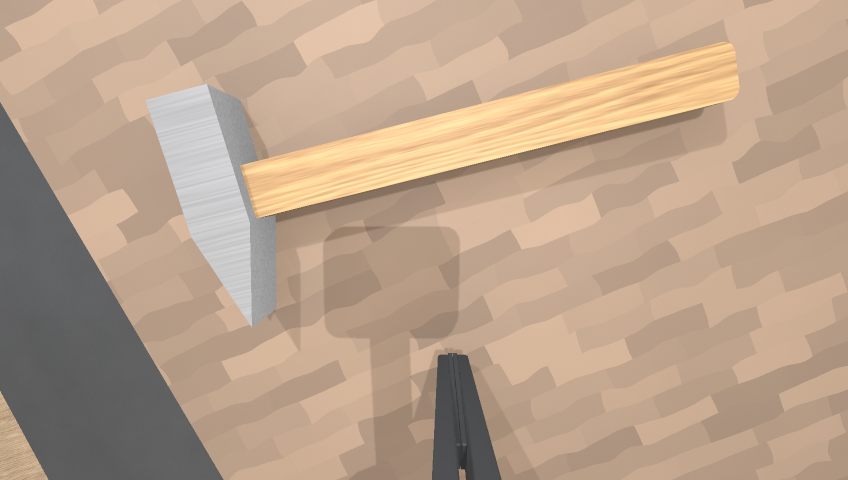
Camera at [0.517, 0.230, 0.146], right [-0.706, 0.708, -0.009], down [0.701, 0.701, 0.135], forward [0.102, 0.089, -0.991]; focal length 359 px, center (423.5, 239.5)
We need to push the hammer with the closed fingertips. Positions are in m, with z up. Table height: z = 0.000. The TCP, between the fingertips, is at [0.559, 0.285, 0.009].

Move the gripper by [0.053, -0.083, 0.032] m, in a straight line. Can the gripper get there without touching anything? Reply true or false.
true
